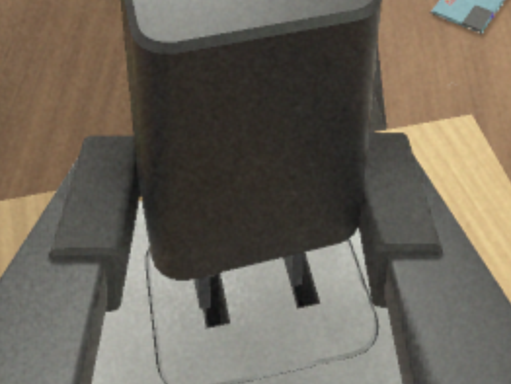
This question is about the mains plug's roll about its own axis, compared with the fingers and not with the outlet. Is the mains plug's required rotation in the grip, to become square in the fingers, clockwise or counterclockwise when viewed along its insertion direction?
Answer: Clockwise
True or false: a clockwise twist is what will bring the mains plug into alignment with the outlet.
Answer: True
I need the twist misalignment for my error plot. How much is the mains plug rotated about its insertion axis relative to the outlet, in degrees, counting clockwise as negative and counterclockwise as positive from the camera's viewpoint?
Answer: 2°
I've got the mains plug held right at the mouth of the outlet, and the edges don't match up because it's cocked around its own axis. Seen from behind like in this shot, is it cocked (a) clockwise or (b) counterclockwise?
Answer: b
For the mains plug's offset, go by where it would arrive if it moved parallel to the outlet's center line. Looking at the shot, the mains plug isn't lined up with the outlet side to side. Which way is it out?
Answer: Left
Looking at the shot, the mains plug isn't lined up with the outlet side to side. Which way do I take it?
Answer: Right
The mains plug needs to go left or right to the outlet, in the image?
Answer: Right
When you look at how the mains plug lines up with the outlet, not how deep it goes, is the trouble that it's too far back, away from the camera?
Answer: No
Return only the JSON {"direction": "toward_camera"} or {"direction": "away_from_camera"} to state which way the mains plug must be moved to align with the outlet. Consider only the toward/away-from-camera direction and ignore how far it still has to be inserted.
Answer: {"direction": "away_from_camera"}
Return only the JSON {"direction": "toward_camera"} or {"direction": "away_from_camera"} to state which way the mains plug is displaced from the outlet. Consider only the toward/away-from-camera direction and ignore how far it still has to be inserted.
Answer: {"direction": "toward_camera"}
